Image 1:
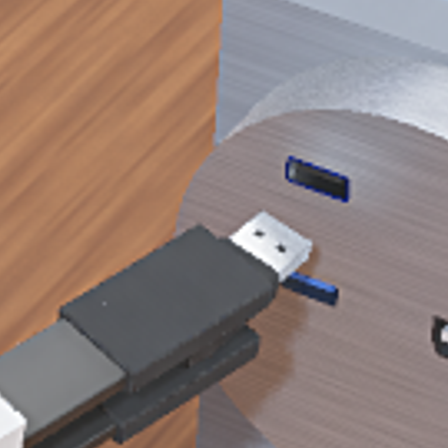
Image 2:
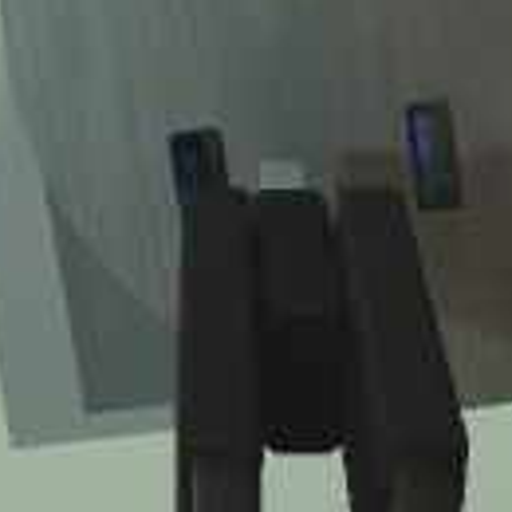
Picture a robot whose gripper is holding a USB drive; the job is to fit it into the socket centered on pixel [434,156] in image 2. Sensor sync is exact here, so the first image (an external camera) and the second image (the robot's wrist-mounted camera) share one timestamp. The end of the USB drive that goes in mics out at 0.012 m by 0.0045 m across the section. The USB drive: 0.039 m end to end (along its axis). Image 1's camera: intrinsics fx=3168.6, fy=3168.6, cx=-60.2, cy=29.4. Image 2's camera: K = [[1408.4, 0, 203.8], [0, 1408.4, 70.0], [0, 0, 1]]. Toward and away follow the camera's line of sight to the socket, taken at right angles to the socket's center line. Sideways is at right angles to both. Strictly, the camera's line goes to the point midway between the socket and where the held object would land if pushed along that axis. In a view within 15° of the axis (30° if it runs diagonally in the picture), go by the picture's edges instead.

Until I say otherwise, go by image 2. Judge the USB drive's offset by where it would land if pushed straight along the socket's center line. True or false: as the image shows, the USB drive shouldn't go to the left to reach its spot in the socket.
True

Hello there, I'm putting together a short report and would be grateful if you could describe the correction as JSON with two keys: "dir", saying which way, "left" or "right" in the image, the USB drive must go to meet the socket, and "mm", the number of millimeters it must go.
{"dir": "right", "mm": 17.3}

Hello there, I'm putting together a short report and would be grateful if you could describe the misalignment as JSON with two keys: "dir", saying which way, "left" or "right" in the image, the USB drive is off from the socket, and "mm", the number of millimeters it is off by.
{"dir": "left", "mm": 17.3}

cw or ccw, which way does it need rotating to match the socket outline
ccw

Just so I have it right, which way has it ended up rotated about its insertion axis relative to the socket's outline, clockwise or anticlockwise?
Clockwise

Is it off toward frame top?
No

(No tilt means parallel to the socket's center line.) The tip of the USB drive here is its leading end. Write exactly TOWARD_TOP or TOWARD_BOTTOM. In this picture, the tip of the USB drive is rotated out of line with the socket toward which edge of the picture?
TOWARD_TOP

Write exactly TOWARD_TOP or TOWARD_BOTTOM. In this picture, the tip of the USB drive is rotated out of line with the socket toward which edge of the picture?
TOWARD_TOP

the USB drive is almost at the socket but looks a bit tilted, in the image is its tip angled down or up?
its tip is angled up.

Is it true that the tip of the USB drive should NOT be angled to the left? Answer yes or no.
yes

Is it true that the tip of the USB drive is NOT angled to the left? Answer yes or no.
no
